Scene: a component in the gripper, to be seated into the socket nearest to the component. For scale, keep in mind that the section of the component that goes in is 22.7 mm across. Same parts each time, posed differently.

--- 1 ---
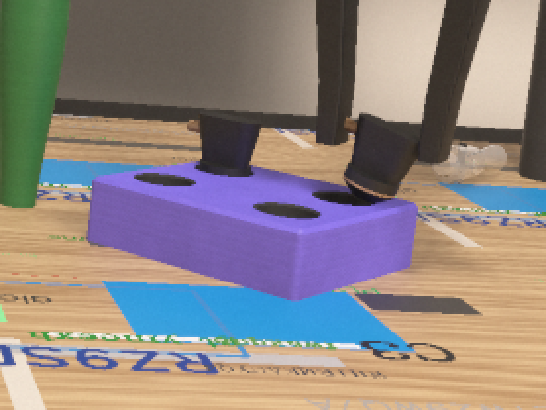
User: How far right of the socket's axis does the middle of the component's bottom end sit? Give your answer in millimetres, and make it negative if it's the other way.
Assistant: 8

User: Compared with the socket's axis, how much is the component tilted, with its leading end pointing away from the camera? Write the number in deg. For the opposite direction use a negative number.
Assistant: 3.9

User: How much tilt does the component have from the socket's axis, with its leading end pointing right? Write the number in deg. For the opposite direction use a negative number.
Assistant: -15.1

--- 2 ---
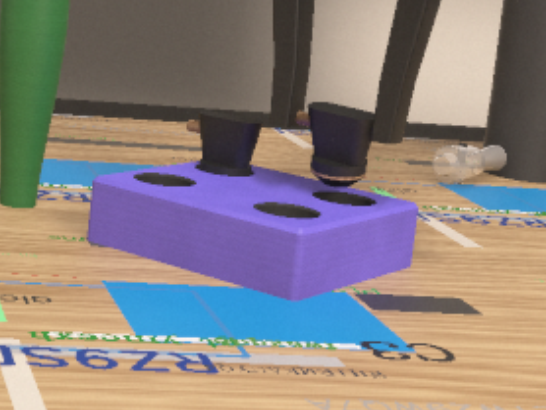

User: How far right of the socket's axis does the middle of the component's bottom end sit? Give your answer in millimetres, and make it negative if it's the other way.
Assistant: -4

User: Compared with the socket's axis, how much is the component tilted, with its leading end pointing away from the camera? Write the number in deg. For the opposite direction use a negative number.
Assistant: 8.1

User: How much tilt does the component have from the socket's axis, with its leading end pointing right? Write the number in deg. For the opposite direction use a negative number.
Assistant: 2.0
